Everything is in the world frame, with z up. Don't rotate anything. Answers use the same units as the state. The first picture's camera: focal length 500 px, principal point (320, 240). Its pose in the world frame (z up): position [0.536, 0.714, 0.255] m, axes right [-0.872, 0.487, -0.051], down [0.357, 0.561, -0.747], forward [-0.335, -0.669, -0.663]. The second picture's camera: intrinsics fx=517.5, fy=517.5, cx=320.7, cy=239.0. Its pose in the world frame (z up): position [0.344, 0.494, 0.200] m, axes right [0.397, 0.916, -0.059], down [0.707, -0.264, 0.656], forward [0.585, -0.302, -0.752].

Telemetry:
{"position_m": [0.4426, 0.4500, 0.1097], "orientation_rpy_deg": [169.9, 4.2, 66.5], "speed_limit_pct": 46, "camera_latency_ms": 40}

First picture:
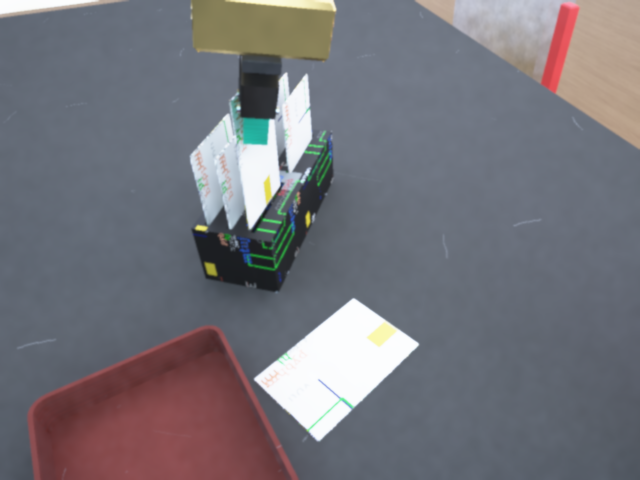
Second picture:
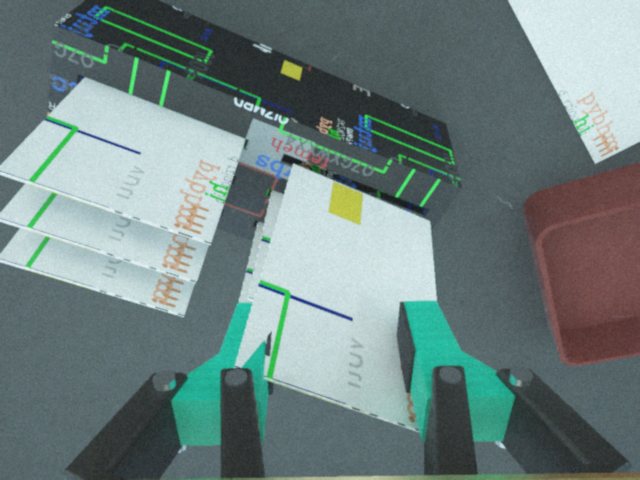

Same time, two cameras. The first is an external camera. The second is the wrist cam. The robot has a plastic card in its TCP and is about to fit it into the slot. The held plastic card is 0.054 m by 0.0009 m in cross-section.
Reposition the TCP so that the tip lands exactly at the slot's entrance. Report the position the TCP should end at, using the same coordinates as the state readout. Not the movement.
[0.4400, 0.4487, 0.1081]
